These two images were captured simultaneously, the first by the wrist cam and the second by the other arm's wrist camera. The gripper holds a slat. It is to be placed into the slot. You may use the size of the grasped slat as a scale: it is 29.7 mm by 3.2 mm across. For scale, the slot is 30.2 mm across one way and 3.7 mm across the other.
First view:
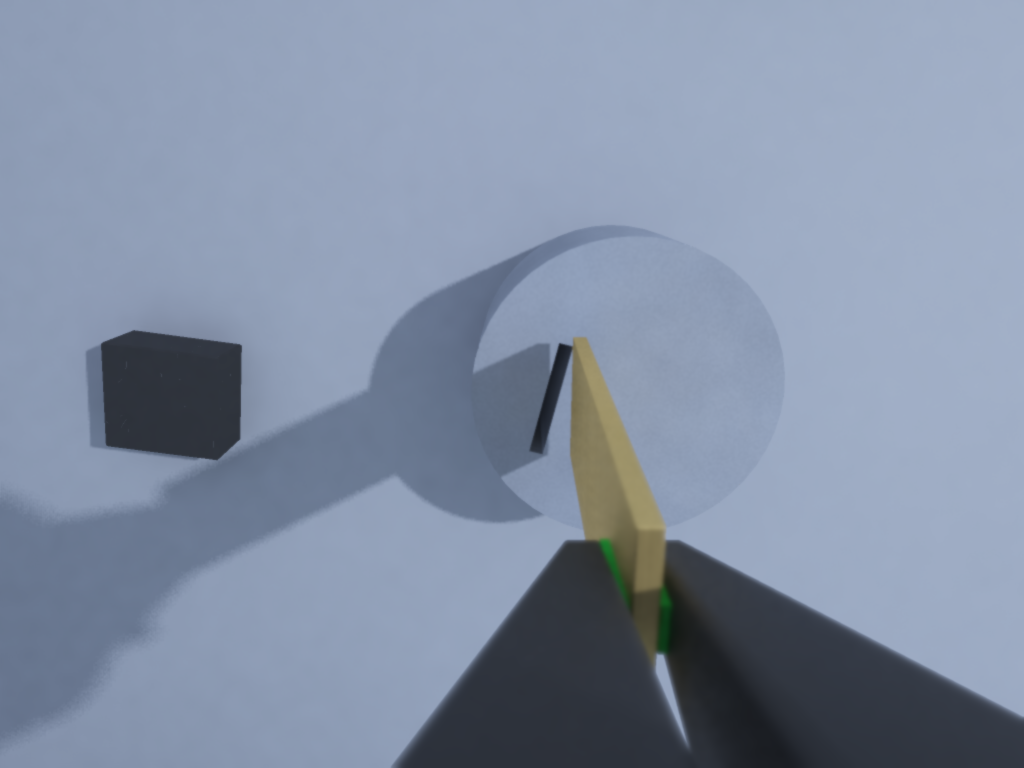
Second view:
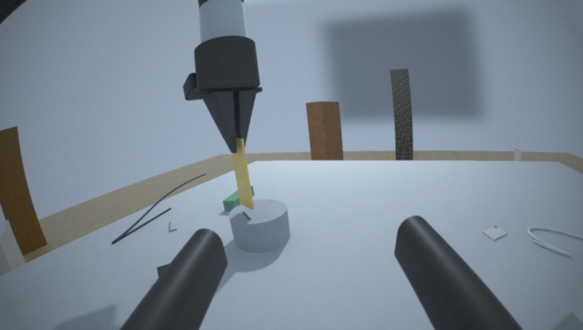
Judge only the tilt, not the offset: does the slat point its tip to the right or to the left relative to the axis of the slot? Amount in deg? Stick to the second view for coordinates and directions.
0°
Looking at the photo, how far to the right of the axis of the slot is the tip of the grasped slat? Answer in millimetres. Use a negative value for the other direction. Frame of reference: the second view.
4
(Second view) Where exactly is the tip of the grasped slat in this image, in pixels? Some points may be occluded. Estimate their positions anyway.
x=247, y=206
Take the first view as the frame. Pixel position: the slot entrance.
x=550, y=400
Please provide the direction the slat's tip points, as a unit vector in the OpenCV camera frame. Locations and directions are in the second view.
[0.11, 0.97, 0.22]
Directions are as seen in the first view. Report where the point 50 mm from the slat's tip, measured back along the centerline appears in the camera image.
x=602, y=488
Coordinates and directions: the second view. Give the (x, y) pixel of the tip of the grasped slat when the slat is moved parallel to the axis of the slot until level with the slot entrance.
x=248, y=213
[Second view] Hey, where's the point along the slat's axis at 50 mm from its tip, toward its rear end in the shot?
x=240, y=170
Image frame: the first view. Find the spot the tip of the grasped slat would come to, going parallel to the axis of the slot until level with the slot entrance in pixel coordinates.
x=574, y=385
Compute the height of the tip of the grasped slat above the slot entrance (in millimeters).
9 mm
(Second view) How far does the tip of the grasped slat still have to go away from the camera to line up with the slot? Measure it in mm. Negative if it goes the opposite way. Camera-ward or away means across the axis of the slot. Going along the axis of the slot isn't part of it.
-6
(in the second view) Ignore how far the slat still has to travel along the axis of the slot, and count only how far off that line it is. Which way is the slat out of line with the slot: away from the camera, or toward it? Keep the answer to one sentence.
It is out of line away from the camera.
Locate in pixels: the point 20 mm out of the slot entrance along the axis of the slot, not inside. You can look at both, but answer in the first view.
x=554, y=427
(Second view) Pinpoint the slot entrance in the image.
x=246, y=215
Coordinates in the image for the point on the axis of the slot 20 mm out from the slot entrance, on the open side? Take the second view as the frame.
x=243, y=201
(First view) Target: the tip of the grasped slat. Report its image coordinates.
x=577, y=396
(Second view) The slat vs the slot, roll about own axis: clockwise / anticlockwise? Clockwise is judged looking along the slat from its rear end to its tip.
anticlockwise
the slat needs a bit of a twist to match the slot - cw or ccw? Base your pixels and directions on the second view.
cw
